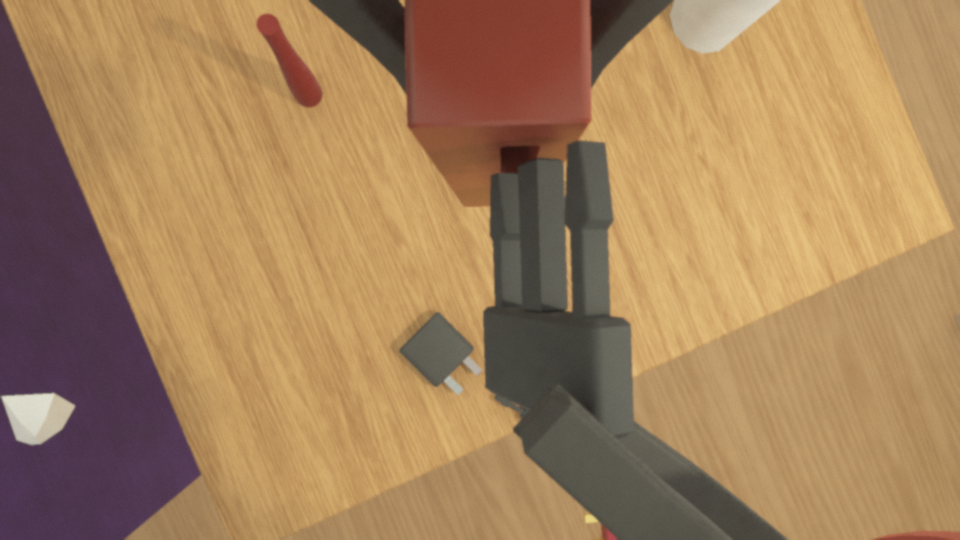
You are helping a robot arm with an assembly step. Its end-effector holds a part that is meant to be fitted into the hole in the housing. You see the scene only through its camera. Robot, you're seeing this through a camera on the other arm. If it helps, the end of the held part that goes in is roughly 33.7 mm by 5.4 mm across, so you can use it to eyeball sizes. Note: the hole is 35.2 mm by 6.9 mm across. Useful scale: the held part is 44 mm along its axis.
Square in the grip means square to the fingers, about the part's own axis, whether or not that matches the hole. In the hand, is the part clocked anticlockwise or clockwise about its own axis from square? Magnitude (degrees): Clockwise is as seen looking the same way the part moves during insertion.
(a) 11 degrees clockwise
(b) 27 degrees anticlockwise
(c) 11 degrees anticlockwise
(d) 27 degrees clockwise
d
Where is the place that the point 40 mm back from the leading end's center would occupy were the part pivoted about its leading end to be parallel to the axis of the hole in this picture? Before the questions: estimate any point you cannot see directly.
(543, 385)
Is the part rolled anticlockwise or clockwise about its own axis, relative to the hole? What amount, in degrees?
clockwise, 27 degrees
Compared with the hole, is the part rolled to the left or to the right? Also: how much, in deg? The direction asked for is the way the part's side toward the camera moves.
right, 27 degrees
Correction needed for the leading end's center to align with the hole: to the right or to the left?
left
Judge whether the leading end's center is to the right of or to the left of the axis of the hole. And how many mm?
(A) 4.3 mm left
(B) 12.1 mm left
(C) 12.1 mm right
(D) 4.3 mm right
D
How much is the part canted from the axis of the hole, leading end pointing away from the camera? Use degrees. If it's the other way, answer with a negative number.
1
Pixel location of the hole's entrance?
(517, 165)
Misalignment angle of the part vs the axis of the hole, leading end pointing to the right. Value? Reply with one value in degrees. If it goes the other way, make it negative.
-1
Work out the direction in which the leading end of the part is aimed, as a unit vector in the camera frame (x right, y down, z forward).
[-0.03, -1.00, -0.01]
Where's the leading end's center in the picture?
(540, 161)
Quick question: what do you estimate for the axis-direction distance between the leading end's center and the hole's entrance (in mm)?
1.7 mm
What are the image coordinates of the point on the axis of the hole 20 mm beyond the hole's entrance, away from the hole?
(519, 263)
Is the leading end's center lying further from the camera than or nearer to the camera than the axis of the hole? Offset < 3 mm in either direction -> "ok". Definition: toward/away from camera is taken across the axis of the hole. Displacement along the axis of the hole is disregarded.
nearer
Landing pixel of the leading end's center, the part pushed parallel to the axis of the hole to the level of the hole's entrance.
(539, 151)
